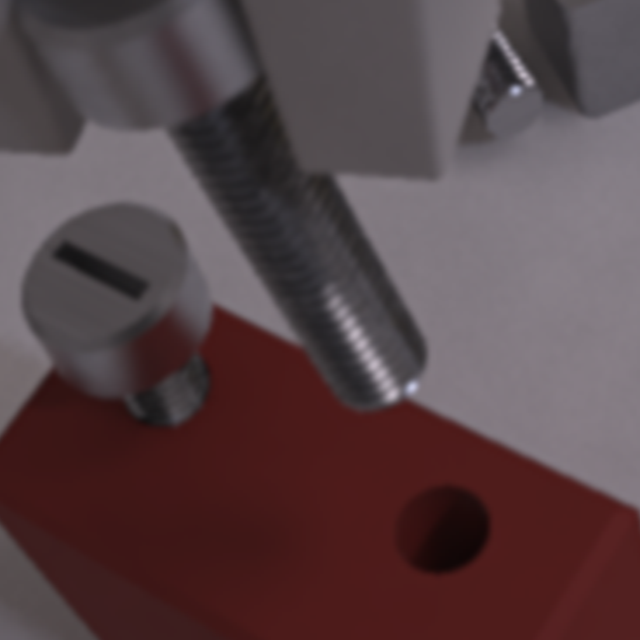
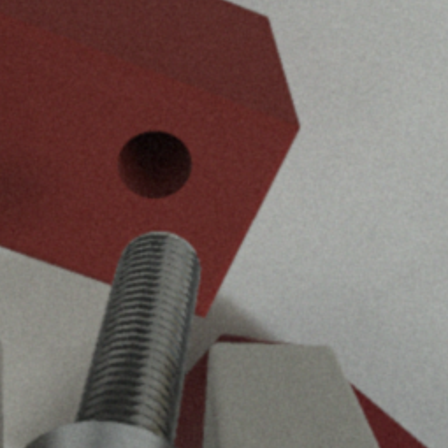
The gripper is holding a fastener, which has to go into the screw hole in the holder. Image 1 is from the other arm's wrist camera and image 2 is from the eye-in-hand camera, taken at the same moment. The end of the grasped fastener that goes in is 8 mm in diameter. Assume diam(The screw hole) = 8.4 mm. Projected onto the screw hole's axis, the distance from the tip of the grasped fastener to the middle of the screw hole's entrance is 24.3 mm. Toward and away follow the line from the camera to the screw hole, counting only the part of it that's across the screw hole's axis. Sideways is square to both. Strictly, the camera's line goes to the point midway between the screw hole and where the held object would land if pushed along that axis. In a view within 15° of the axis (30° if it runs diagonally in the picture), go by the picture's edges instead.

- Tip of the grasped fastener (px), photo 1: (379, 367)
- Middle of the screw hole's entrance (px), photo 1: (442, 529)
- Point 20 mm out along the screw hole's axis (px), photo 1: (389, 406)
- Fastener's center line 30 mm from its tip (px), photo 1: (218, 97)
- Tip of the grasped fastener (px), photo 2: (159, 266)
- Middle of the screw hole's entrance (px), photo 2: (154, 165)
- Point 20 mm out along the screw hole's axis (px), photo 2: (158, 250)
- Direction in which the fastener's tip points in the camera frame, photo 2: [0.12, -0.45, 0.89]
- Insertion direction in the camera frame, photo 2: [-0.01, -0.46, 0.89]
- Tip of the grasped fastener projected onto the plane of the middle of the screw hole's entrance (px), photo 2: (155, 159)
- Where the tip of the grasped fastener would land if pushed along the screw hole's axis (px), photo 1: (444, 521)
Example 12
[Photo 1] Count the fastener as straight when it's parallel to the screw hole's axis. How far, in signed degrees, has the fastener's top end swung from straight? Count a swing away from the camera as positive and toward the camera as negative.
+4.2°
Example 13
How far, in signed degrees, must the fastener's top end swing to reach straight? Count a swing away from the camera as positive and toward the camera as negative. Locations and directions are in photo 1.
-4.2°
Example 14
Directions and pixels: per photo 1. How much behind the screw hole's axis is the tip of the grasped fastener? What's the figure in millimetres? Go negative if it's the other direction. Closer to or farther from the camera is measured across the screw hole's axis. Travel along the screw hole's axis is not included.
+0.6
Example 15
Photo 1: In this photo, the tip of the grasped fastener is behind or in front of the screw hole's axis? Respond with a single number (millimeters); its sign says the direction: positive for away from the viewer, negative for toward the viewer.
+0.6
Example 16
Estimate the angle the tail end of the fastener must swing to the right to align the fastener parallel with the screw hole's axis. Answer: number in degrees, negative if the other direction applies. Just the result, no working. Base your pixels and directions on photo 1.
+5.9
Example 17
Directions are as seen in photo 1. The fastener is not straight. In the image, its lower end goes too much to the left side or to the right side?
right
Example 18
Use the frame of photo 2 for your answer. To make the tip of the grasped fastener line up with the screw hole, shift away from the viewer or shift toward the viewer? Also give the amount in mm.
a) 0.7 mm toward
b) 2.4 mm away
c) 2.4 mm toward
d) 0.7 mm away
d
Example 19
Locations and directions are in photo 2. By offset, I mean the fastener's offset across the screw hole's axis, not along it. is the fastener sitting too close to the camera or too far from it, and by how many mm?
too close to the camera, 0.7 mm
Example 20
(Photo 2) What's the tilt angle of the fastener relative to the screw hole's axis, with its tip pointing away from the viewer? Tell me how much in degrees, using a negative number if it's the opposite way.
+0.8
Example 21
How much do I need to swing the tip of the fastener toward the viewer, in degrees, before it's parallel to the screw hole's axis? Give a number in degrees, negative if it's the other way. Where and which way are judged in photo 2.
+0.8
